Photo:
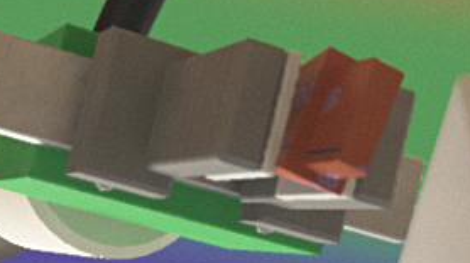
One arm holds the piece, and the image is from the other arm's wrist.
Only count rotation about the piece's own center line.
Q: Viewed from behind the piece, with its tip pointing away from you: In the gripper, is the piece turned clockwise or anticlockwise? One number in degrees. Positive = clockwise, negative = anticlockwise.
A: -9
